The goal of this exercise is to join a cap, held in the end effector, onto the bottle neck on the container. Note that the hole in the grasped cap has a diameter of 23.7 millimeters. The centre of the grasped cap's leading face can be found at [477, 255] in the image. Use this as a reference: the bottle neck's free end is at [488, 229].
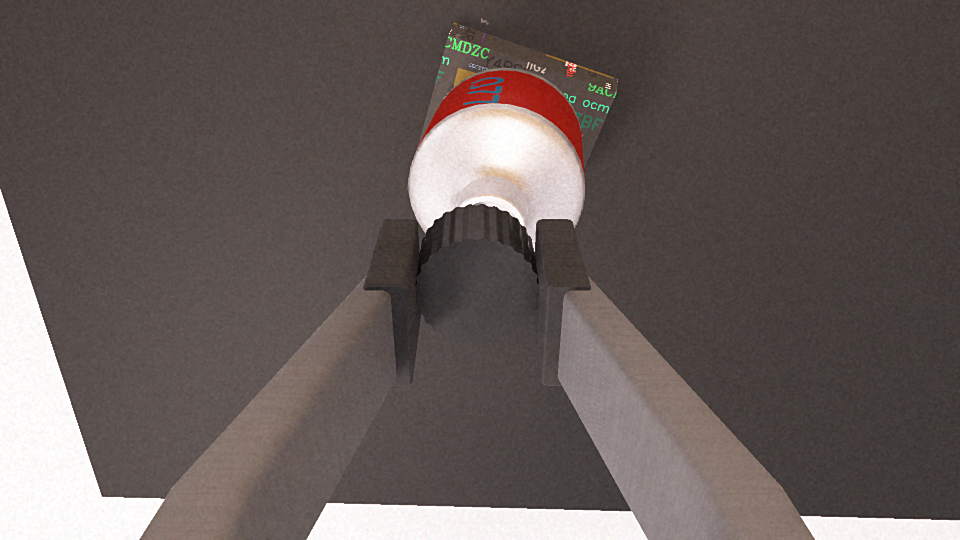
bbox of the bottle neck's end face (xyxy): [452, 196, 524, 260]
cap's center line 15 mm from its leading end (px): [477, 286]
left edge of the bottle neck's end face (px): [452, 221]
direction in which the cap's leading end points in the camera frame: [0.00, -0.50, 0.87]
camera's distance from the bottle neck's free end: 20.5 cm
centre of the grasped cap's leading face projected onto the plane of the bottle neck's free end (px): [488, 203]
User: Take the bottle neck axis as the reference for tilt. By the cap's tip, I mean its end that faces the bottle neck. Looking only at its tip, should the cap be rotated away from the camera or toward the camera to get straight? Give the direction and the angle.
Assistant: Toward the camera, 2°
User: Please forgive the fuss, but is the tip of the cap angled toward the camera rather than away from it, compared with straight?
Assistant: No
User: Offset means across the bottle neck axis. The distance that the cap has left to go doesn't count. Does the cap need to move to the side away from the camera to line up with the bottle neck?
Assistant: Yes
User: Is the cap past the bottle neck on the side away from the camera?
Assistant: No
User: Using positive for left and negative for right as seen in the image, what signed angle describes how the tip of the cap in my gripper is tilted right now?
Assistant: 6°
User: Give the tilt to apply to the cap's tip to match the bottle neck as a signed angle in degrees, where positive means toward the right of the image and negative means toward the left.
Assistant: +6°
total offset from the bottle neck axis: 8.7 mm
